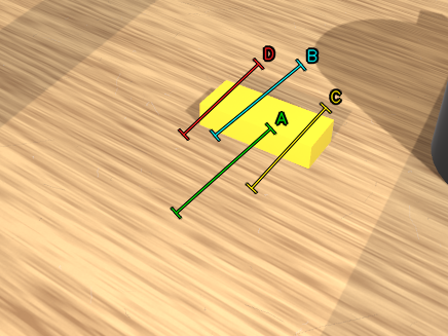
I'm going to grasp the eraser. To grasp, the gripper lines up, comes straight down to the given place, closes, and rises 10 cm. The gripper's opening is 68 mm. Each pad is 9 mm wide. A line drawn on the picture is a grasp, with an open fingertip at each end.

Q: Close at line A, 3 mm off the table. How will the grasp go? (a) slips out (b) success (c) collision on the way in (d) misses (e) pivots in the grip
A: c
